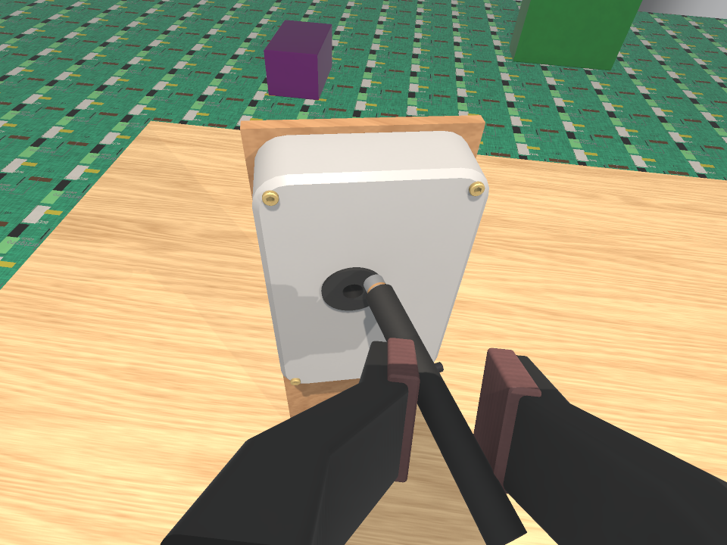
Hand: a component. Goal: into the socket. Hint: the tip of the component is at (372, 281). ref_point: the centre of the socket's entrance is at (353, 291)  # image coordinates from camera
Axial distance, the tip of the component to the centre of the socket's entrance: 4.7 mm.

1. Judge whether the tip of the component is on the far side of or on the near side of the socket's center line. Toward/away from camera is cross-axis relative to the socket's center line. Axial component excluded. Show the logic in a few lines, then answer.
Leading end at (372, 281), socket at (353, 291)
Gap along the axis ≈ 4.7 mm
Pushed straight in, it lands at (370, 270)
Its miss has a component of 17.7 px to the near side
Scale that way ≈ 1.98 px/mm
Offset = 17.7 / 1.98 = 8.9 mm
Answer: near side
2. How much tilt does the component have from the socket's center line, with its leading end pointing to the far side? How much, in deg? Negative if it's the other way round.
-4
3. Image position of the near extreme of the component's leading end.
(372, 274)
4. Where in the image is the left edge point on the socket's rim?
(342, 293)
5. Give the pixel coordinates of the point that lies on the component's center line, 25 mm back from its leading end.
(406, 346)
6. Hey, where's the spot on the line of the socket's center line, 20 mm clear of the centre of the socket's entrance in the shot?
(360, 341)
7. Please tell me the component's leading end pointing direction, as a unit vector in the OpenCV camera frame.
[-0.36, -0.71, 0.60]
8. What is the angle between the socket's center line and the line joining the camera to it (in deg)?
50
